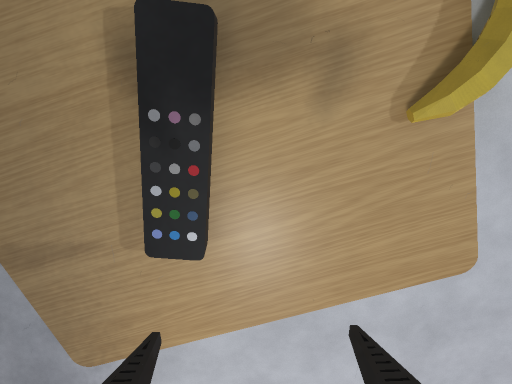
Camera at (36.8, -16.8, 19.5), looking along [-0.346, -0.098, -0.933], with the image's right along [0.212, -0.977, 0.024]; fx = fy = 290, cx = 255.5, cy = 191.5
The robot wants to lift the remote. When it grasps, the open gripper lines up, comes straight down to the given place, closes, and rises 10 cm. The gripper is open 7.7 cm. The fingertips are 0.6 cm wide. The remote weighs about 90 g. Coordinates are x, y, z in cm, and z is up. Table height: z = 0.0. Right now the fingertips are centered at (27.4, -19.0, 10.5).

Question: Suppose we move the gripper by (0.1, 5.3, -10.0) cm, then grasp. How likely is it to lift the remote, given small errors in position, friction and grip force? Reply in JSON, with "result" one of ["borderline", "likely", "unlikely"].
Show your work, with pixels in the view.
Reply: Open fingertips: (125, 208) and (233, 205)
Their height above the table: 0.5 cm
Way in: clear.
The fingers overlap it by 1.2 cm from their tips.
Width at the pads: 4.2 cm
Once gripped, the pads press on it about 5° from head-on.
Weight: about 90 g
Center of mass: (177, 147), 4.4 cm horizontally from the middle of where it's gripped
The pads can hold that.
Answer: {"result": "likely"}

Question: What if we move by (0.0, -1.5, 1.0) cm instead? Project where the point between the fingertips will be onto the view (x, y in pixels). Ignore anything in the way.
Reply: (293, 360)

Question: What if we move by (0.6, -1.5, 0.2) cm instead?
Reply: (296, 332)

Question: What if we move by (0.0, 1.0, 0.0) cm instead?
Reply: (230, 331)
